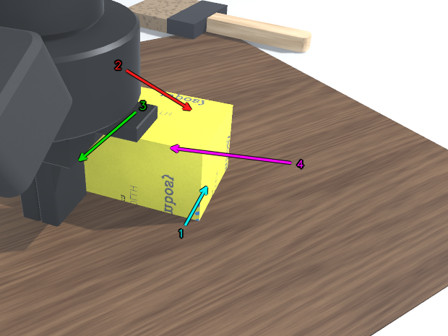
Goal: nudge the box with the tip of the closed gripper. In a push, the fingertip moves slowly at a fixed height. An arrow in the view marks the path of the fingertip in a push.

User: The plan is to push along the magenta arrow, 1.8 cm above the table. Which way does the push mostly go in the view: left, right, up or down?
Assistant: left

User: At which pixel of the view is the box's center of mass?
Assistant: (149, 145)

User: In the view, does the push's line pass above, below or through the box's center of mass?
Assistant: Through it

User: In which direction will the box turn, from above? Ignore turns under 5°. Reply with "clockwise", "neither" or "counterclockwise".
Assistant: neither
